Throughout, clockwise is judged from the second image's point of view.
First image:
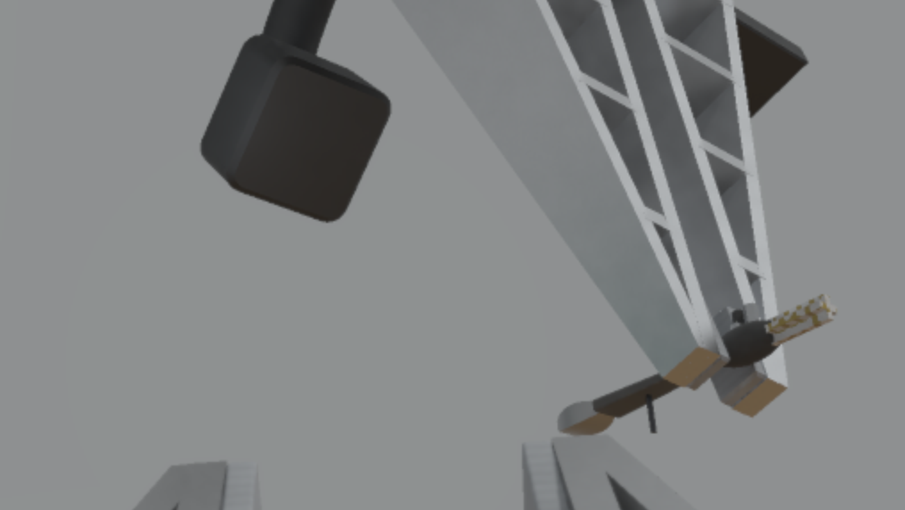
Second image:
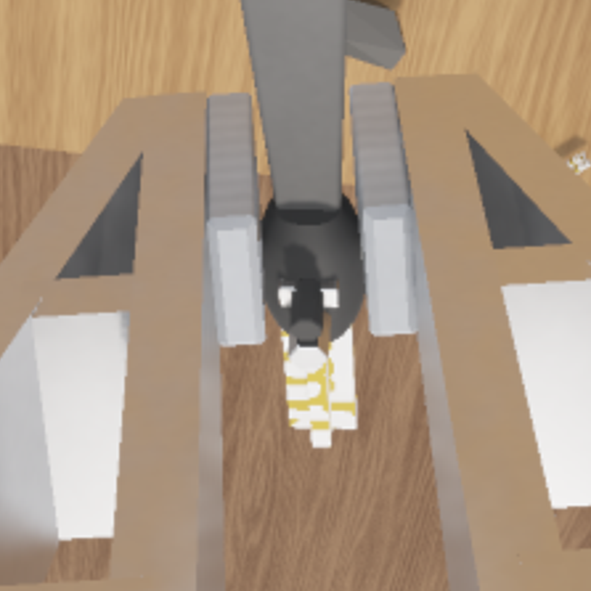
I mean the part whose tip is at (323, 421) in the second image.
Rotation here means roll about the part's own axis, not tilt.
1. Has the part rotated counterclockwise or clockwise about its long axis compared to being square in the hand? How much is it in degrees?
Clockwise, 7°
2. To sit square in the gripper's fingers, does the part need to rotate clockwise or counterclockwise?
Counterclockwise
